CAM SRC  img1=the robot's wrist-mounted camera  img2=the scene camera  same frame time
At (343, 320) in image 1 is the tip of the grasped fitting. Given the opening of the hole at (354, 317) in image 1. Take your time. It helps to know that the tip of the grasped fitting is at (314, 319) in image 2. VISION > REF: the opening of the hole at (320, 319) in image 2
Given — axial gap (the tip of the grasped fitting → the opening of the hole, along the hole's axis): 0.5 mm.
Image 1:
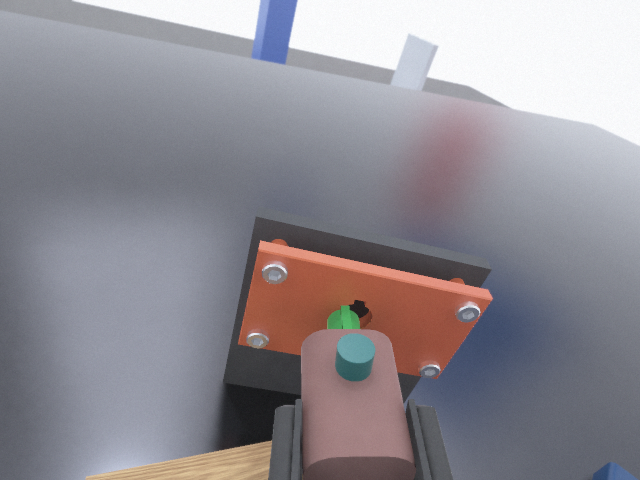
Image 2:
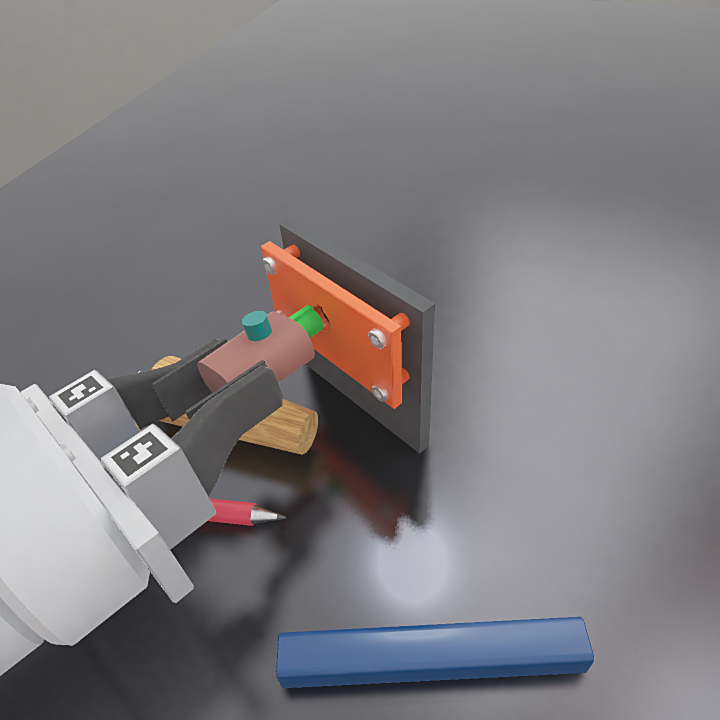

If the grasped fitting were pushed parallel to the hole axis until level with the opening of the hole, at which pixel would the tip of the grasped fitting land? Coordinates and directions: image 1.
(342, 318)
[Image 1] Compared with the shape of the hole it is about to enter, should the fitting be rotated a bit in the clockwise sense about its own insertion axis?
Yes
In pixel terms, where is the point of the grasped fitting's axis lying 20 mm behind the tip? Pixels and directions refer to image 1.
(349, 378)
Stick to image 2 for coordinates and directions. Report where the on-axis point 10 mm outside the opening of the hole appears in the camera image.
(299, 333)
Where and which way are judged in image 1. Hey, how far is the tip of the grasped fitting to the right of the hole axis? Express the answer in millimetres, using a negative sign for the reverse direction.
-3.2
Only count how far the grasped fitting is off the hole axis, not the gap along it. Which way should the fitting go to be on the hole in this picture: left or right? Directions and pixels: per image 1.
right
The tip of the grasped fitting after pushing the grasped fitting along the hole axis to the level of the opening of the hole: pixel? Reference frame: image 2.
(316, 318)
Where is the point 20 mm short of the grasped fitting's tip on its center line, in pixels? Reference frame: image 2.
(272, 348)
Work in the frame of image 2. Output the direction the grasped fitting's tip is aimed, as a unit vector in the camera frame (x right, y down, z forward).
[0.71, -0.54, 0.46]
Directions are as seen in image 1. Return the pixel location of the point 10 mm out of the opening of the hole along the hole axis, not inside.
(356, 344)
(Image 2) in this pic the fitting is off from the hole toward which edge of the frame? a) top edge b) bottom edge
a
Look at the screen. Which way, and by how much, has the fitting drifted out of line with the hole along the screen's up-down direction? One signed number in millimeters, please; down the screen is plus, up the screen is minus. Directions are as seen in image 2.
-1.3 mm
